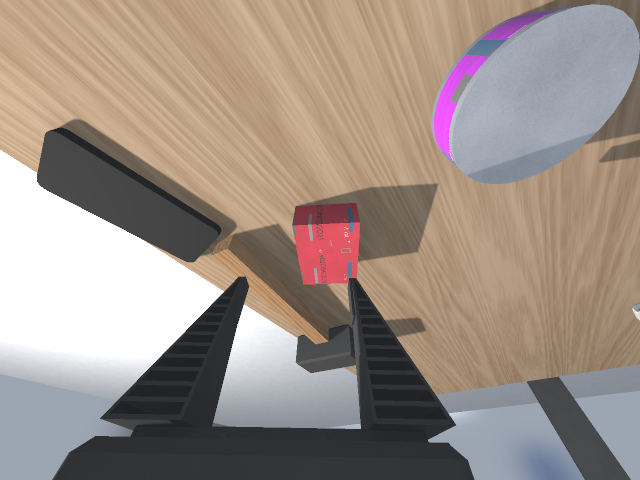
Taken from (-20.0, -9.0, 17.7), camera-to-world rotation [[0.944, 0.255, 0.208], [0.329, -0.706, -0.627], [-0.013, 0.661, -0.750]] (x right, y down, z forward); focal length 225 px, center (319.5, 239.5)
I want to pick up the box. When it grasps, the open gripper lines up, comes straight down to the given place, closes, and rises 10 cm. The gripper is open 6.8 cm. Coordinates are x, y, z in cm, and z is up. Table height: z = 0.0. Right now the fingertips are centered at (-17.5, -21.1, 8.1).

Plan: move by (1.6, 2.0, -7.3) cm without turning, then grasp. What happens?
It's held firmly, and lifts cleanly.

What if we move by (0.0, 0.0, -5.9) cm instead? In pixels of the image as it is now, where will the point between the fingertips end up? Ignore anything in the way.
(303, 228)

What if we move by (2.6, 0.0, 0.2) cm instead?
(333, 292)
